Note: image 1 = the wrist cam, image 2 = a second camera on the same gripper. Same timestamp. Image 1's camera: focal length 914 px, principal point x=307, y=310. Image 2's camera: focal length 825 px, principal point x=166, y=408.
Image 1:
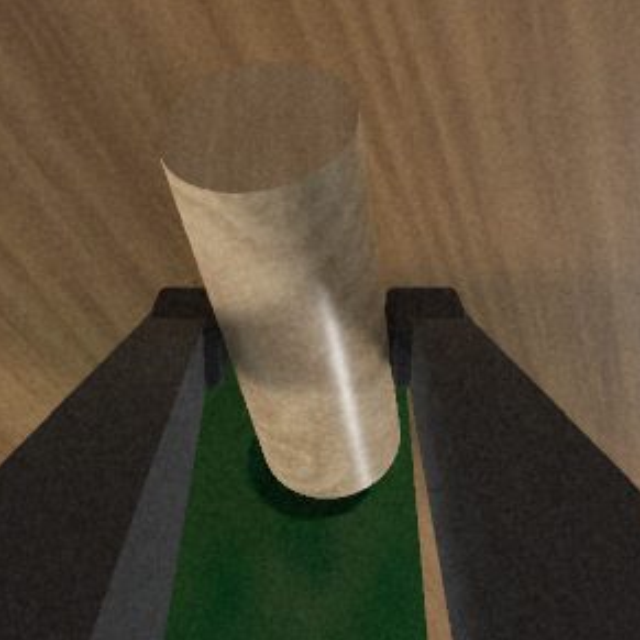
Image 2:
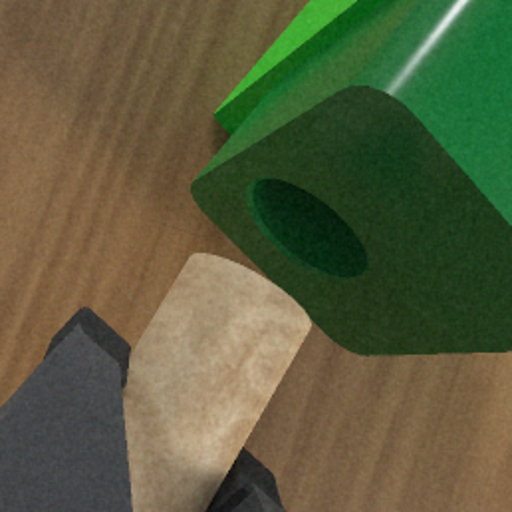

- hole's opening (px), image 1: x=312, y=456
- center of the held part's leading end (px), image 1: x=331, y=436
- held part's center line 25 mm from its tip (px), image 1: x=308, y=341
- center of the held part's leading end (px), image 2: x=249, y=294
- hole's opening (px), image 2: x=305, y=233
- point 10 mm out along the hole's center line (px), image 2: x=270, y=276
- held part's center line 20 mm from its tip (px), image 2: x=185, y=401
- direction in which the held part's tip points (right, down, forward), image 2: [0.51, -0.85, 0.12]
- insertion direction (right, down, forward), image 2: [0.62, -0.77, 0.17]
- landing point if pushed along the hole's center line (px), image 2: x=312, y=214
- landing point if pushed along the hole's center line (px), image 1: x=329, y=488
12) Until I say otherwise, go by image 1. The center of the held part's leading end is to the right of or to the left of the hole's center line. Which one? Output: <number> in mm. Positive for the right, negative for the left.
+3
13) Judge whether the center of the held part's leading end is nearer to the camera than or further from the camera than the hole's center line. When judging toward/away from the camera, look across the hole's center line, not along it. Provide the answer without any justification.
nearer
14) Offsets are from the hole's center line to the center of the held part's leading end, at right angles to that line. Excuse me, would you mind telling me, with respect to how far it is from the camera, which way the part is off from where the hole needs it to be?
Too near the camera
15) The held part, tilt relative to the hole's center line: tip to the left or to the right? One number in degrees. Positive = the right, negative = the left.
+8
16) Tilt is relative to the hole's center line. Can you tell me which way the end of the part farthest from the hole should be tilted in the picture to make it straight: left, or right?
Right
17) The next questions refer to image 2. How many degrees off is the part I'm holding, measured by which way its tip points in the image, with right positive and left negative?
-8°
